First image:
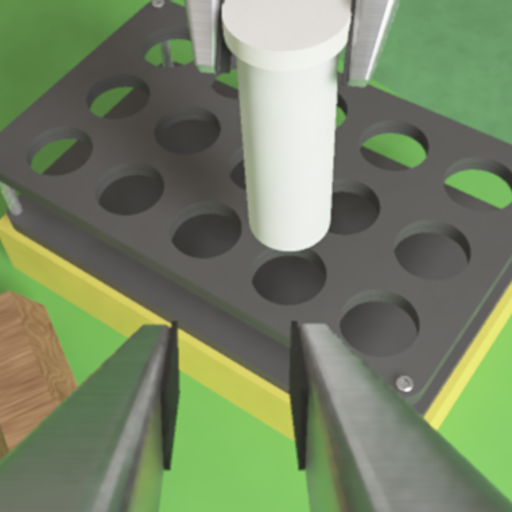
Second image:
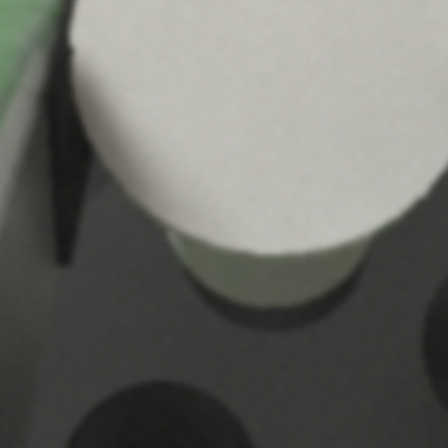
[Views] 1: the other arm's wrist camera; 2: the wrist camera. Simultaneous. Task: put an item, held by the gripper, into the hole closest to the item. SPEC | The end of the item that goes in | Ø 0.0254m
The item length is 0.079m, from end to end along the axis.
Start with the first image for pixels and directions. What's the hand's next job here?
It's lined up and straight, so guide it straight in.
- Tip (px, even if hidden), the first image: (289, 220)
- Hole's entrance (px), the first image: (288, 273)
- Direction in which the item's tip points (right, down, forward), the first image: [0.07, 0.53, 0.85]
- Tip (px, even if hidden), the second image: (271, 199)
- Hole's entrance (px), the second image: (274, 231)
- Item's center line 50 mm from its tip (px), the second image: (273, 119)
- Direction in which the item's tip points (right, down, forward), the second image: [-0.01, 0.28, 0.96]
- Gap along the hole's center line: 29.4 mm
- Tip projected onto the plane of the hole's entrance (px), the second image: (271, 229)
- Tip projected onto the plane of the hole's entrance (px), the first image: (289, 274)
